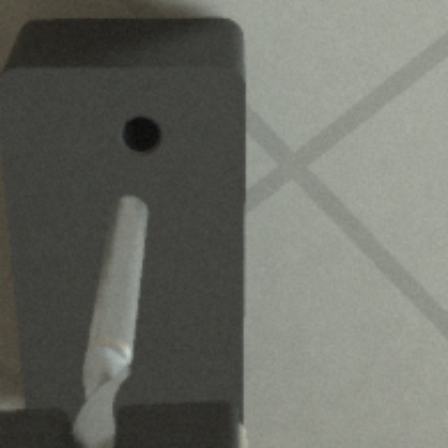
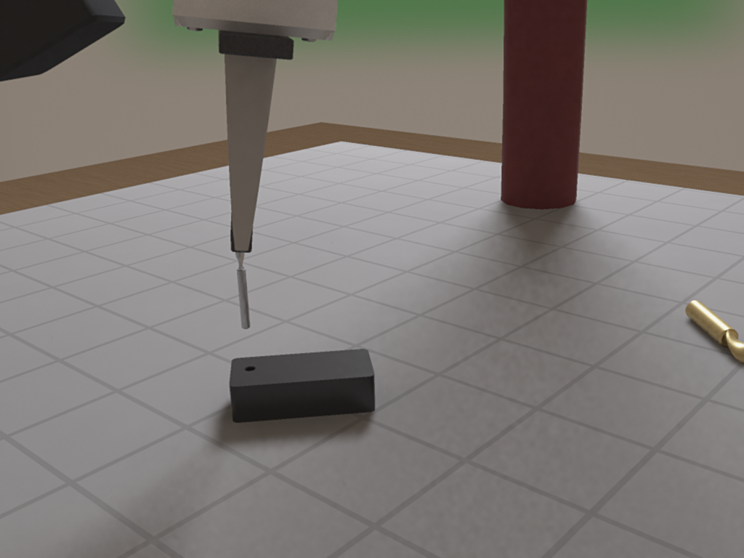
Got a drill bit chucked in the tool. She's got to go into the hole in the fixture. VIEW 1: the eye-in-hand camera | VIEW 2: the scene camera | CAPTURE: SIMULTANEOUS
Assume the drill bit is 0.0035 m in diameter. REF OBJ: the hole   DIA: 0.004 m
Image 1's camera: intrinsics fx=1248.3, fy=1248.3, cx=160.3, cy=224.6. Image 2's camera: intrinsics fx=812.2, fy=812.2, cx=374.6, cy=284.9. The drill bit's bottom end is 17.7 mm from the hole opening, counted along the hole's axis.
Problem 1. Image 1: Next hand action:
It's lined up and straight, so slide it straight in.
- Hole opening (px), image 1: [140, 135]
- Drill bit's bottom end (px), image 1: [129, 211]
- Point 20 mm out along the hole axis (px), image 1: [127, 223]
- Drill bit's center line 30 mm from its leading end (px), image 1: [102, 401]
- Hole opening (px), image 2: [249, 368]
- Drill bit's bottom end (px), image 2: [246, 327]
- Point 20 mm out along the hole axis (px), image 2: [246, 322]
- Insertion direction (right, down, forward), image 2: [0.02, 0.94, 0.34]
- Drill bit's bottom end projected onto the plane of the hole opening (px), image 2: [249, 368]
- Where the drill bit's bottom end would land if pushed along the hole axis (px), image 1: [140, 134]
